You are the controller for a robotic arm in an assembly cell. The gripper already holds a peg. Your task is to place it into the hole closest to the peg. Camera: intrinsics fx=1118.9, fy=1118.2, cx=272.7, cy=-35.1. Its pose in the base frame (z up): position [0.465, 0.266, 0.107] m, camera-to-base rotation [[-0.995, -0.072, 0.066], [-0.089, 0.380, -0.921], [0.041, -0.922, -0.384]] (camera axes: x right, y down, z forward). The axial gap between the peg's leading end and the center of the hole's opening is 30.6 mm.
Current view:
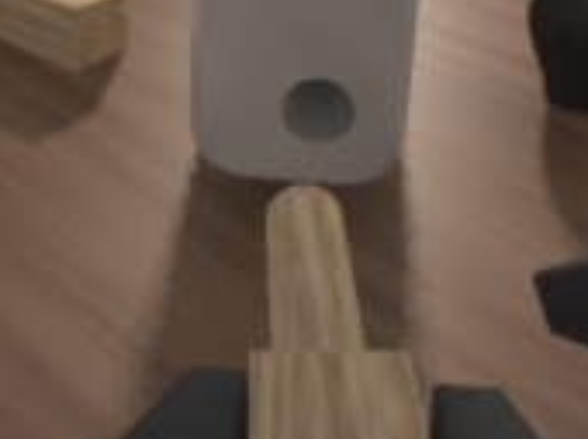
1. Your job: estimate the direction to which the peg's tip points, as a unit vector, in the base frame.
[0.11, -0.98, -0.14]
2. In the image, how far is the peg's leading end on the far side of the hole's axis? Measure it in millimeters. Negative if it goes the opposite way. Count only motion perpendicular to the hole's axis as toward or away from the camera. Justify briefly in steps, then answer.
Tip at [303, 219], hole at [318, 111]
Gap along the axis ≈ 30.6 mm
Pushed straight in, it lands at [316, 99]
Its miss has a component of 12.2 px towards the camera
Scale that way ≈ 5.83 px/mm
Offset = 12.2 / 5.83 = 2.1 mm
Answer: -2.1
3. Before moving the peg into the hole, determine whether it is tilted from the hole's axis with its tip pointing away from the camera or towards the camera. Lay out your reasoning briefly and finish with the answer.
If it were straight, the peg would be seen about 35° from end-on
It's seen about 28° from end-on
Its back end leans 35 - 28 = 7° towards the camera, so its tip points away from the camera
Answer: away
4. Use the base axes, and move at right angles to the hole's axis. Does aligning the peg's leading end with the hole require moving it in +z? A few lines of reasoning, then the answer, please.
Move right ≈ 0.4 mm, along [-1.00, 0.00, -0.04]
Move away from the camera ≈ 2.1 mm, along [0.04, 0.00, -1.00]
z: 0.4 × -0.04 + 2.1 × -1.0 = -2.1 mm
Answer: no
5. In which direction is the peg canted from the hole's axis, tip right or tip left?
left
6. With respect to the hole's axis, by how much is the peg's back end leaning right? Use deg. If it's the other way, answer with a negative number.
6
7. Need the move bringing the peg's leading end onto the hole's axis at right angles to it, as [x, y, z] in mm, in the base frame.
[-0.3, 0.0, -2.1]
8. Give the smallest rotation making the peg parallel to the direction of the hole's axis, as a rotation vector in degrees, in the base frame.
[-8, 0, -6]
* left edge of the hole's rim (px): [281, 107]
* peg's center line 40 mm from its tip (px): [327, 430]
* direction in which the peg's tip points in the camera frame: [-0.03, -0.25, 0.97]
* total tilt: 10°
